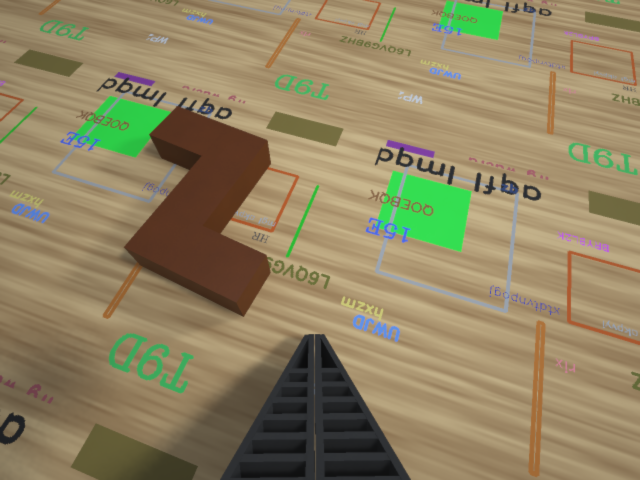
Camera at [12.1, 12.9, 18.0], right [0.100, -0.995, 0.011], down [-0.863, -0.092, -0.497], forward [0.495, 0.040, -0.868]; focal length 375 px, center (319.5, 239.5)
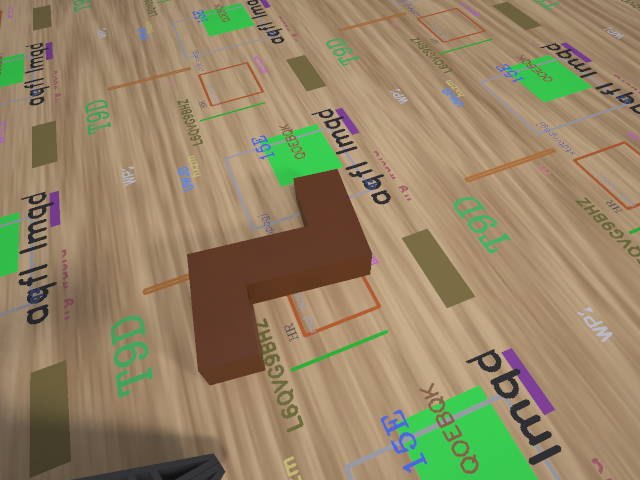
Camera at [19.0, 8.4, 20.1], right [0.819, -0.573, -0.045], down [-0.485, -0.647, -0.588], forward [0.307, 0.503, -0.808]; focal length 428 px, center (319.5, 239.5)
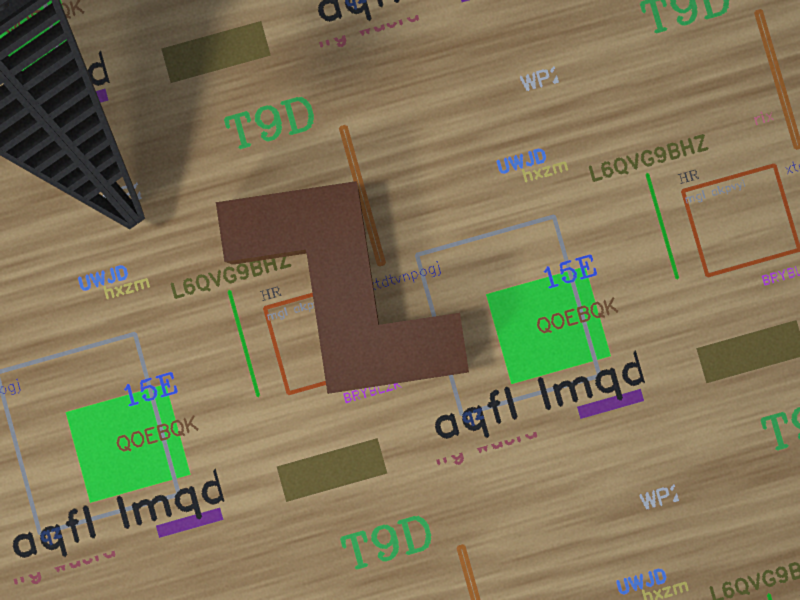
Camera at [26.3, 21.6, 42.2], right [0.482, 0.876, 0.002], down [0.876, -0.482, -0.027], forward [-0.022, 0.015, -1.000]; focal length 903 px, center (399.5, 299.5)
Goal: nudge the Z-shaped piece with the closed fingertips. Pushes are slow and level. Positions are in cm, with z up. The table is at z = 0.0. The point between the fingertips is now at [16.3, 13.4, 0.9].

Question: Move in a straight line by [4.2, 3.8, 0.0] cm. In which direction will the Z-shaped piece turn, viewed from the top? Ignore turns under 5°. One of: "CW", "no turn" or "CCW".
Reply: no turn

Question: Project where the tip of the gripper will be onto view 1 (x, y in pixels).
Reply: [249, 257]

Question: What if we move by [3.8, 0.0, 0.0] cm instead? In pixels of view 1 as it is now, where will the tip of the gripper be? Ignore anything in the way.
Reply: [322, 272]
